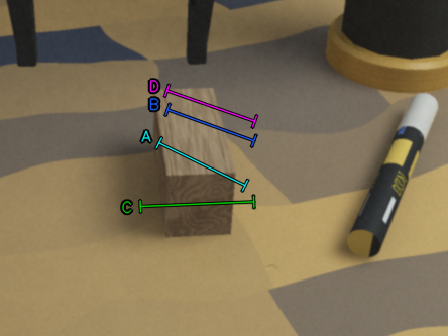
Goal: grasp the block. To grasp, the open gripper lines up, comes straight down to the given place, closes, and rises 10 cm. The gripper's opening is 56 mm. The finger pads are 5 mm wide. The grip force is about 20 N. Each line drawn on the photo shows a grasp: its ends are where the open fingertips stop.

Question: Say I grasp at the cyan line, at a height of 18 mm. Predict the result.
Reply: A finger hits the block on the way in.
